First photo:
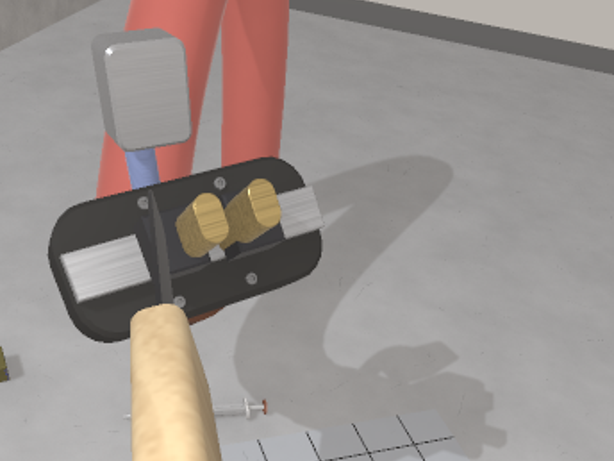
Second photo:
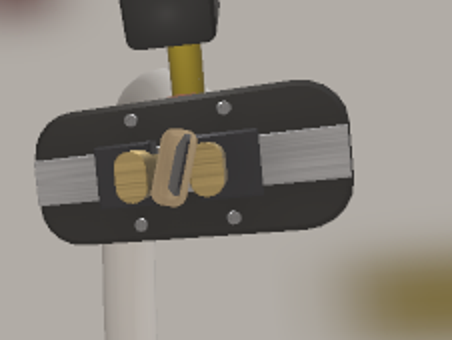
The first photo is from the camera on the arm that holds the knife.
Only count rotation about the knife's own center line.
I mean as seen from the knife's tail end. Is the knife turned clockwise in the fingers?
No
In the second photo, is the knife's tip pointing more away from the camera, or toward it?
Toward
